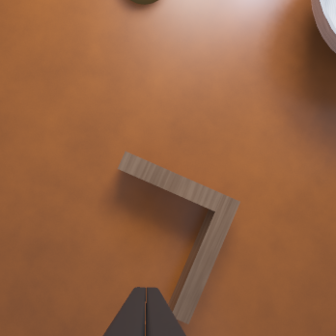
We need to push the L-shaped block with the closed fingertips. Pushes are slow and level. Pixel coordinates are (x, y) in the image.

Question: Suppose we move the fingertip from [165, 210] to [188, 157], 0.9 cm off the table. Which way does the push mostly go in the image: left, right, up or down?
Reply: up

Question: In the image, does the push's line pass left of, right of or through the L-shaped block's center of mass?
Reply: Left of it

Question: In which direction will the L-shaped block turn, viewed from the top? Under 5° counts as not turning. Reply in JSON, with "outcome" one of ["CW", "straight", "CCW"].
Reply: {"outcome": "CW"}
